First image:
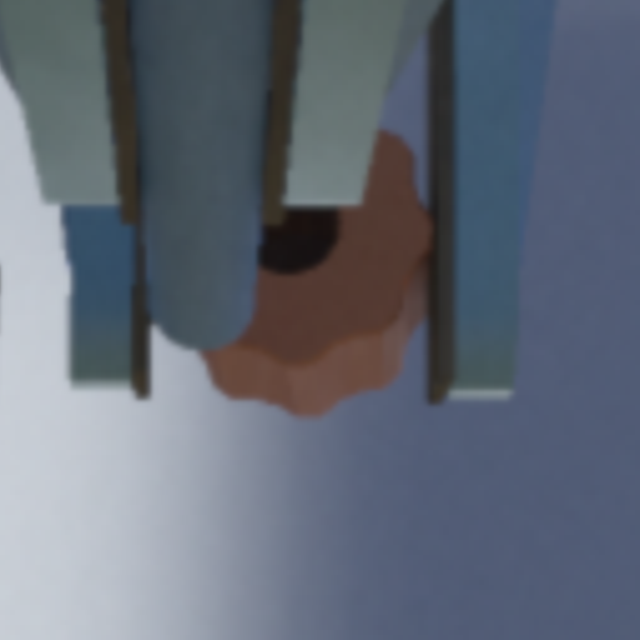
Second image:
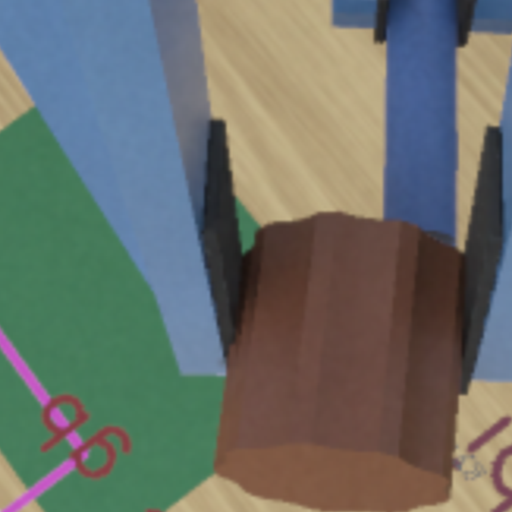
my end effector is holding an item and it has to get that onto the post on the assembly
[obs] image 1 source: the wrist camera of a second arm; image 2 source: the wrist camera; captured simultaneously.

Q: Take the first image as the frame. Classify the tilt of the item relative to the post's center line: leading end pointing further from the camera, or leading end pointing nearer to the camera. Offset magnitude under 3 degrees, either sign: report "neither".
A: nearer
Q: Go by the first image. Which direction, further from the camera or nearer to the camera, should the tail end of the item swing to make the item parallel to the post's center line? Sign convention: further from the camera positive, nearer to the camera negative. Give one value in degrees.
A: -5
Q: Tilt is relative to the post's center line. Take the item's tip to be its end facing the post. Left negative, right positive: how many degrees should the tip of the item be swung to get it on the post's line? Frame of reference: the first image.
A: 4°
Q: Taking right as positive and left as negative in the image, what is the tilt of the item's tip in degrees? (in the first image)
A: -4°
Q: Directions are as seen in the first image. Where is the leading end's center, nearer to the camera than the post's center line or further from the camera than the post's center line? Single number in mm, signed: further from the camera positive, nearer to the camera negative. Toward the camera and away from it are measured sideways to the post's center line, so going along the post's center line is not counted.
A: 6.9
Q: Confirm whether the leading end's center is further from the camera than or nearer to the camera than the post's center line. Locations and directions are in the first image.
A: further
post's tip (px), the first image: (201, 301)
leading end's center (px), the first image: (288, 224)
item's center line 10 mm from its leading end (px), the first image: (295, 260)
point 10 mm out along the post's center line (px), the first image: (201, 347)
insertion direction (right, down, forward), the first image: [0.00, -0.35, -0.94]
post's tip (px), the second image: (420, 242)
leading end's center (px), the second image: (357, 261)
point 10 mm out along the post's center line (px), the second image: (418, 353)
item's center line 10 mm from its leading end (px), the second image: (344, 375)
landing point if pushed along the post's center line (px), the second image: (358, 213)
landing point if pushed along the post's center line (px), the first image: (290, 202)
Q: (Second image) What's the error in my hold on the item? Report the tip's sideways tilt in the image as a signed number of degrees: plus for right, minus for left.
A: 4°
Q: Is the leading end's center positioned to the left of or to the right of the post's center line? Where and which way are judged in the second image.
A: left
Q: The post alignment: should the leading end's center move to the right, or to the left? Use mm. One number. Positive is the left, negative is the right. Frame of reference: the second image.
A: -5.3
